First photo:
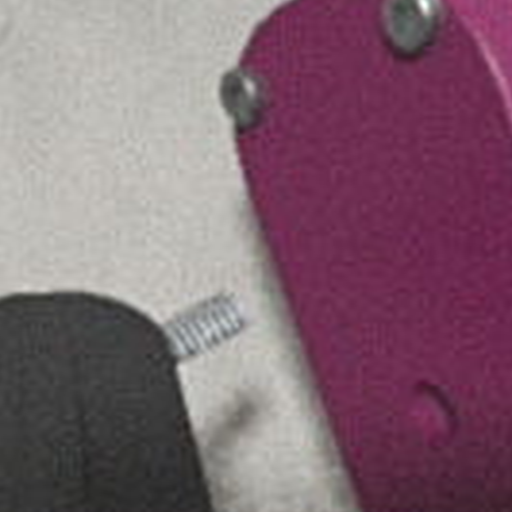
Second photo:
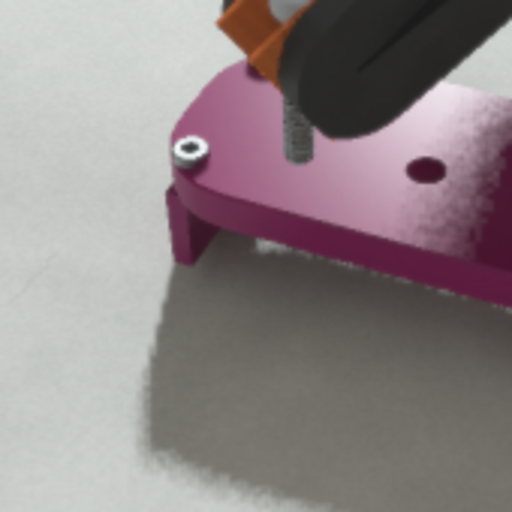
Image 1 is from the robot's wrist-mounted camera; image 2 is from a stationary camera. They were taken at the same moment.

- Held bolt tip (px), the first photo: x=236, y=309
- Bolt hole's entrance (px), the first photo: x=432, y=413
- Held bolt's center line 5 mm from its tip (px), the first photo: x=187, y=335
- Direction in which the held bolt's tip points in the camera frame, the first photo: [0.86, -0.44, 0.25]
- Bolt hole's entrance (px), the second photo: x=426, y=170
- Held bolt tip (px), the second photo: x=299, y=154
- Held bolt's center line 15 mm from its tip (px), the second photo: x=298, y=73
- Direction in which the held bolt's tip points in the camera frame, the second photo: [-0.06, 0.63, 0.78]
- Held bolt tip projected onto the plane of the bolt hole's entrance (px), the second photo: x=301, y=197
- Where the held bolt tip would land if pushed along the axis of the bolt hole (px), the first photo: x=301, y=282
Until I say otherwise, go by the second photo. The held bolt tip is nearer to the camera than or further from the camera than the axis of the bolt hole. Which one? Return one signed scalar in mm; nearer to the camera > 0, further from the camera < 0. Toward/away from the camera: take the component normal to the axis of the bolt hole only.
4.7
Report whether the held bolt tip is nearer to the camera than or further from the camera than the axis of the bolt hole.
Nearer
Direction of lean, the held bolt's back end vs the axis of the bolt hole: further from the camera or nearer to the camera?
Nearer
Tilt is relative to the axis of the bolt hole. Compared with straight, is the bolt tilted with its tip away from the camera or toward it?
It's tilted with its tip away from the camera.
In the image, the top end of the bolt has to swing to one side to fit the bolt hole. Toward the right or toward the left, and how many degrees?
Toward the left, 2°
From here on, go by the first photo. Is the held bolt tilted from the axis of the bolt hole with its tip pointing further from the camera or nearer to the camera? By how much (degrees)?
9° nearer
